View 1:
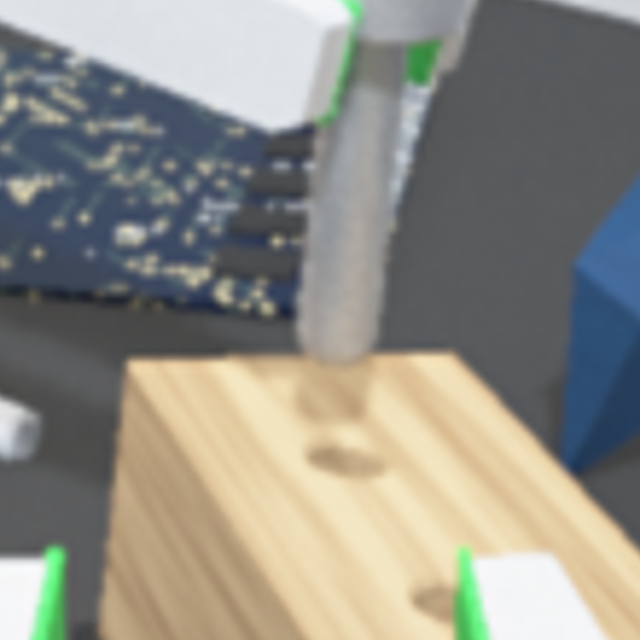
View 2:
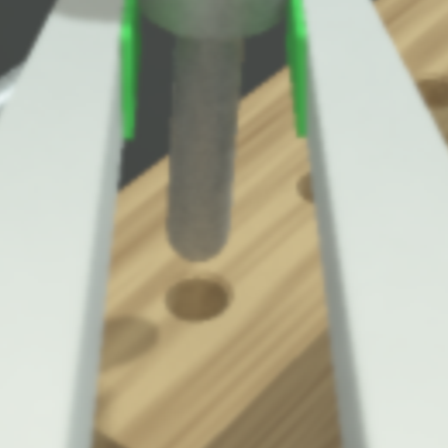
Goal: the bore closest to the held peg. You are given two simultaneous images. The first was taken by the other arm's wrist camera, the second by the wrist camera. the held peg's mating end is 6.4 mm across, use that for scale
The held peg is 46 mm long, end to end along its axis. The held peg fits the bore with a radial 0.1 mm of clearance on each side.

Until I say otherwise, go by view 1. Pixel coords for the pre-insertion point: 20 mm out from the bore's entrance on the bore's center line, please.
[382, 227]
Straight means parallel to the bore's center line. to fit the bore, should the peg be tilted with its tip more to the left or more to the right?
left
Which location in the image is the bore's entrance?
[348, 457]
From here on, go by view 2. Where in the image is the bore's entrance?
[196, 295]
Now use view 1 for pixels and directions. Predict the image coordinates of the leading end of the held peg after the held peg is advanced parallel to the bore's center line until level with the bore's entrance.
[322, 448]
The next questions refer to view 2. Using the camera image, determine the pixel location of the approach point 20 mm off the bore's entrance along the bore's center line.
[194, 134]
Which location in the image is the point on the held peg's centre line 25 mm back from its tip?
[209, 41]
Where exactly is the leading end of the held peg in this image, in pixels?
[196, 253]
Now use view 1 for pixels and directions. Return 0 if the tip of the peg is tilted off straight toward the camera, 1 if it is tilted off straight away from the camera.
1
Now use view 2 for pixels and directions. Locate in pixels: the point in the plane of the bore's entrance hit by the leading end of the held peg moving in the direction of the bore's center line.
[196, 312]
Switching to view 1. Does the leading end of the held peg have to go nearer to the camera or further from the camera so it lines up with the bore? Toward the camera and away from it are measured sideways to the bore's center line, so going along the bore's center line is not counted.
nearer
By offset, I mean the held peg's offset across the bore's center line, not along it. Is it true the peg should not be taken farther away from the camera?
Yes
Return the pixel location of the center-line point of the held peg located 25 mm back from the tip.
[364, 70]
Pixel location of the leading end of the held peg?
[334, 364]
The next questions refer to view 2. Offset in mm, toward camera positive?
2 mm
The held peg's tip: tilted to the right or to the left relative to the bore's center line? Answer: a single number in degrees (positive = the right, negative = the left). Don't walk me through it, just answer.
-3
